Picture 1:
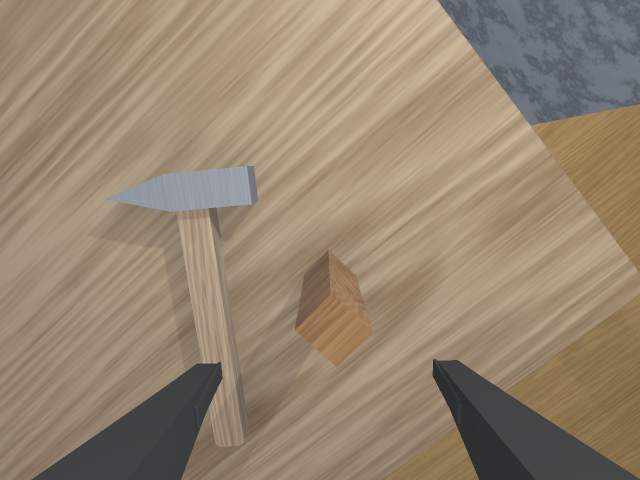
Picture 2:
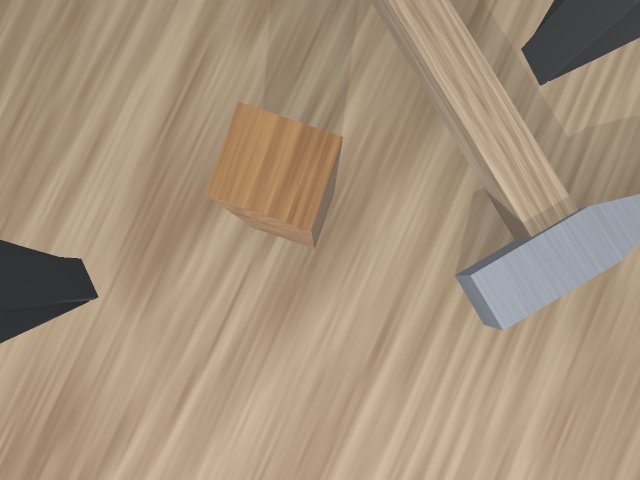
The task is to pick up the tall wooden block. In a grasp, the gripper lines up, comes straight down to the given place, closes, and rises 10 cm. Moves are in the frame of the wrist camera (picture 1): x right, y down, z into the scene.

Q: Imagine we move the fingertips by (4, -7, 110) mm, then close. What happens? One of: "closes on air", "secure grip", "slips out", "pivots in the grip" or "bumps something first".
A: secure grip

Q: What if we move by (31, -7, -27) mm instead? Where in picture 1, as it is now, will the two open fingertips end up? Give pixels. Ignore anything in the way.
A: (306, 376) and (571, 373)

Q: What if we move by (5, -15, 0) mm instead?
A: (236, 328) and (447, 325)

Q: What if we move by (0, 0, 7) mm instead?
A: (226, 363) and (427, 361)

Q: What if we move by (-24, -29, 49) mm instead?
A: (197, 274) and (351, 271)
